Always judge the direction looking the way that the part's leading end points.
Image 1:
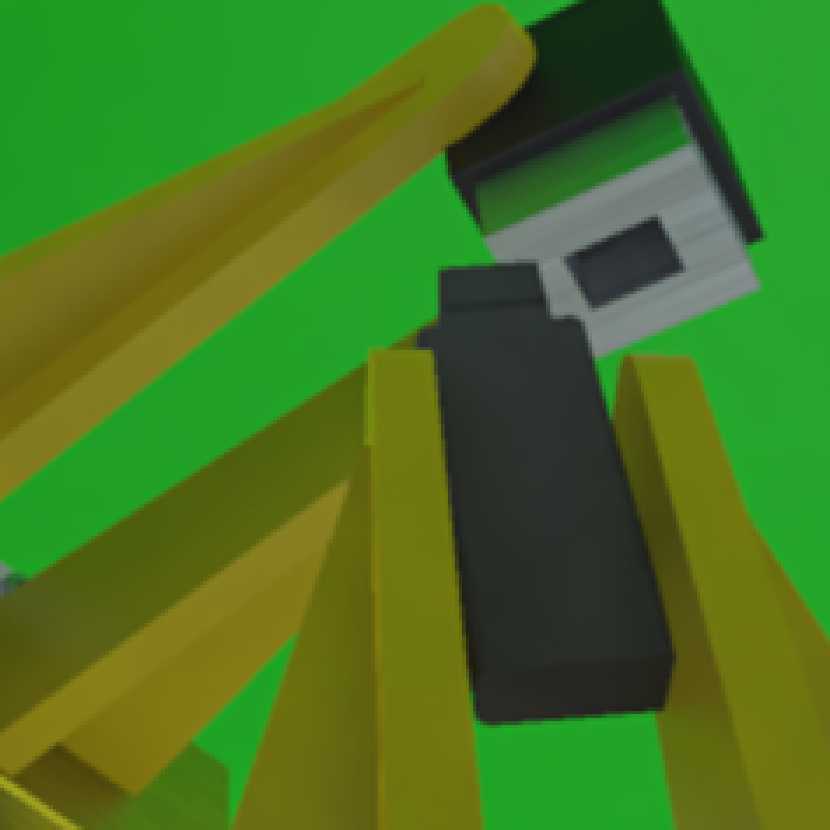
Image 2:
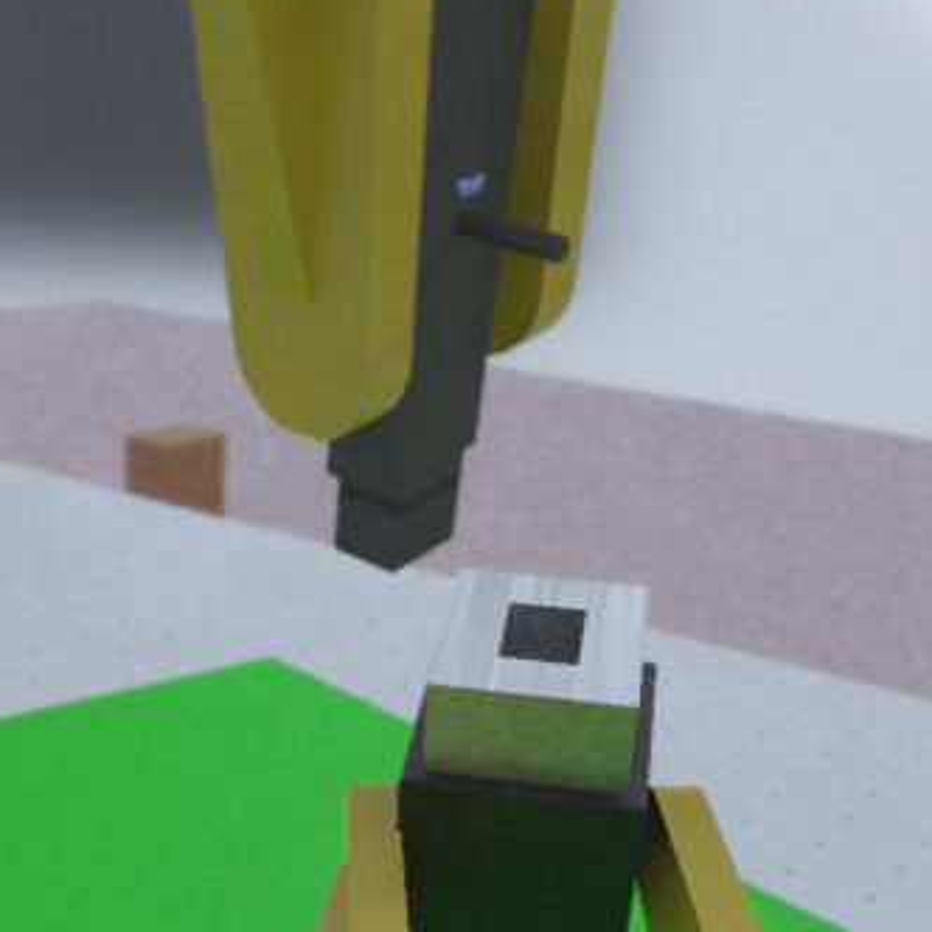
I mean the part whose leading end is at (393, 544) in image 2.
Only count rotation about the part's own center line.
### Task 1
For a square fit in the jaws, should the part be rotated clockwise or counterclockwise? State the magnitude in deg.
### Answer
Clockwise, 4.1°

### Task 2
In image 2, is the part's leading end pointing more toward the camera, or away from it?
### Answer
Away
